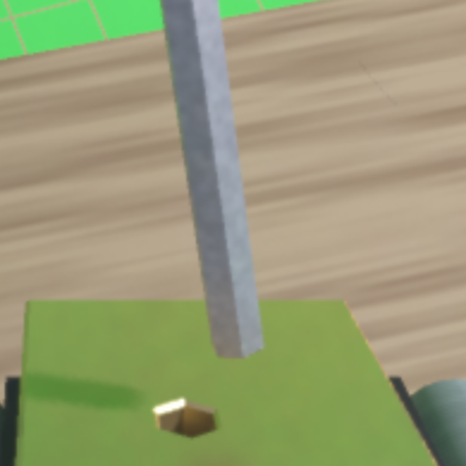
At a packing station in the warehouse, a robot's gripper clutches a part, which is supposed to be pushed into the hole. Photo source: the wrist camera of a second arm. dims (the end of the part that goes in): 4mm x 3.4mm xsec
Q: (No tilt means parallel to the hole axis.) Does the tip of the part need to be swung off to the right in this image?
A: No.

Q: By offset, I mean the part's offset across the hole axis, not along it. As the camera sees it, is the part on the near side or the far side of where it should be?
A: the far side

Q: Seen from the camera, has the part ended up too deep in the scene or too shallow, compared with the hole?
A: Too deep

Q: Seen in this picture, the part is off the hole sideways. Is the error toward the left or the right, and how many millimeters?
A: Toward the right, 3.3 mm
